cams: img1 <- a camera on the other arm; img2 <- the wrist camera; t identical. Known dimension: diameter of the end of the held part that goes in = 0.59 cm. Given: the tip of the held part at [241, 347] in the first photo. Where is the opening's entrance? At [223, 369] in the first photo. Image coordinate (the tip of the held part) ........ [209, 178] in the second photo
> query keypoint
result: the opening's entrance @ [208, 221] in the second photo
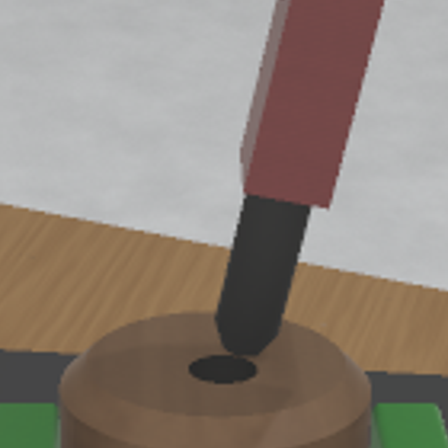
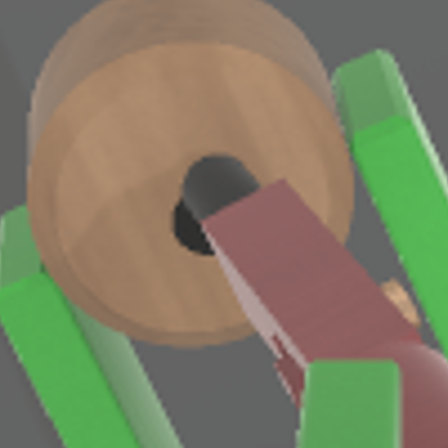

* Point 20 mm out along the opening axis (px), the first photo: [226, 154]
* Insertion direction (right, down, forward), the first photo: [0.00, 0.93, 0.38]
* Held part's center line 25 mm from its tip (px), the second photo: [293, 282]
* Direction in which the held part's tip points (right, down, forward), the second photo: [-0.34, -0.32, 0.88]
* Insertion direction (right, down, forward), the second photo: [-0.13, -0.34, 0.93]
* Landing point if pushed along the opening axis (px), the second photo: [208, 176]
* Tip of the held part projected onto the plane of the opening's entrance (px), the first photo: [241, 352]

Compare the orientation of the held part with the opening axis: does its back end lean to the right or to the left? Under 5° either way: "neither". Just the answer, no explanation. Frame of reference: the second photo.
Right

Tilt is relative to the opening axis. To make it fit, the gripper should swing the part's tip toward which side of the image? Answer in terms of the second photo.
Right

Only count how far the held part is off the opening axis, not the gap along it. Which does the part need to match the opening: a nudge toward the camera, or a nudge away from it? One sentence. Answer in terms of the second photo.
It needs a nudge away from the camera.

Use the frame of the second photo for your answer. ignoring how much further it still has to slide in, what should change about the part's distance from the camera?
make it farther
